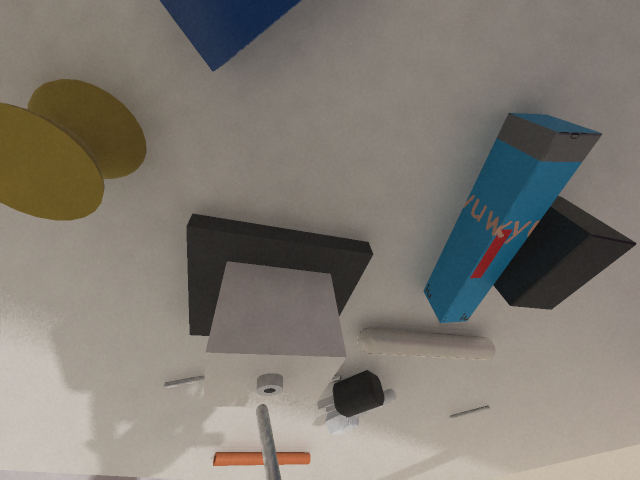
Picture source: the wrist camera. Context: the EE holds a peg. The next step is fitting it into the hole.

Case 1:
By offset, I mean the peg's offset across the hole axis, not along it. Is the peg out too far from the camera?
No

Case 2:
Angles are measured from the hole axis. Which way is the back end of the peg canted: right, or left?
It's canted right.

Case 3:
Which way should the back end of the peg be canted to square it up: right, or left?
It should be canted left.

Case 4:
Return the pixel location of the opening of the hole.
(269, 390)

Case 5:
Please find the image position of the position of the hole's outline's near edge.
(269, 388)

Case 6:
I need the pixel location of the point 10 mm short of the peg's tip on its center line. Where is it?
(266, 438)

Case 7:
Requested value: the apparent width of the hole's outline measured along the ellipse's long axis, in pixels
12

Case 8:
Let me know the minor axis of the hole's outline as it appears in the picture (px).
5

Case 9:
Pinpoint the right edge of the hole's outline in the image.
(275, 390)

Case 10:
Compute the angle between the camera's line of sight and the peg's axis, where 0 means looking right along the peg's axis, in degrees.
71

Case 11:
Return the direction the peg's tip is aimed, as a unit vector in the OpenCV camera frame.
[-0.35, -0.62, 0.71]

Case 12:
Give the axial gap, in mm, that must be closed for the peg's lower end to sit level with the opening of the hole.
5.0 mm

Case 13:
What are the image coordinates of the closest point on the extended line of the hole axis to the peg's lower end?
(269, 406)
